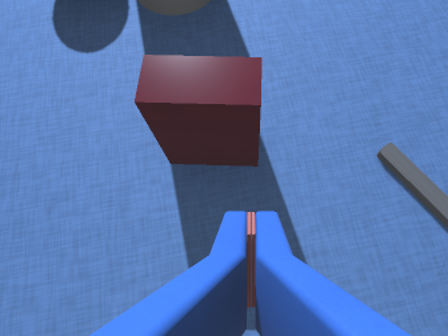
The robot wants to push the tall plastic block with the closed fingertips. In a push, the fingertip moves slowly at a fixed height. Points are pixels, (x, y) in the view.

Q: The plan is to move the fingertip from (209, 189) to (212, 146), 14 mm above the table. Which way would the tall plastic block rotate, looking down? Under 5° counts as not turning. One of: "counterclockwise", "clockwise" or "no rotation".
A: no rotation
